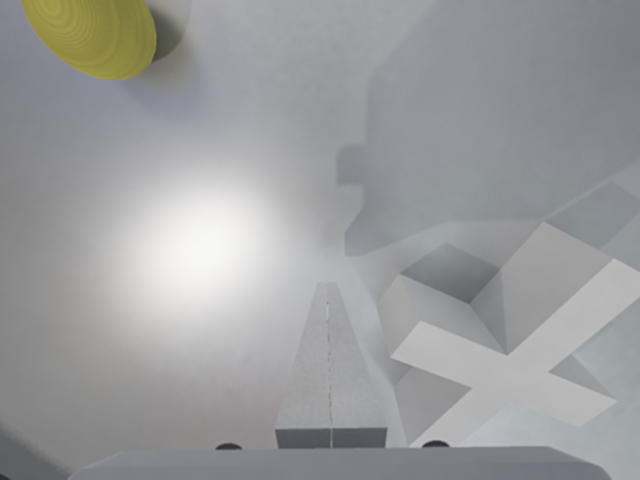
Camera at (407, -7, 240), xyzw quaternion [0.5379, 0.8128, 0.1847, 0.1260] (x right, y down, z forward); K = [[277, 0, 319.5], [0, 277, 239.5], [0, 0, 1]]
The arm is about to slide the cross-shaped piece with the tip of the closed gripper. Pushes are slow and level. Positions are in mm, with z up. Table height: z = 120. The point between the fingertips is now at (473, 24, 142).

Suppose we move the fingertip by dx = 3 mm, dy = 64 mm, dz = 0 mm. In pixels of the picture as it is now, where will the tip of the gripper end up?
(448, 341)

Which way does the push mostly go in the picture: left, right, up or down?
right

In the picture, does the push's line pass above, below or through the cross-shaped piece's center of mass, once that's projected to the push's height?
Through it

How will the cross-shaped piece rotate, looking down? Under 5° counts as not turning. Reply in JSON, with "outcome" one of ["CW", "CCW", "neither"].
{"outcome": "neither"}
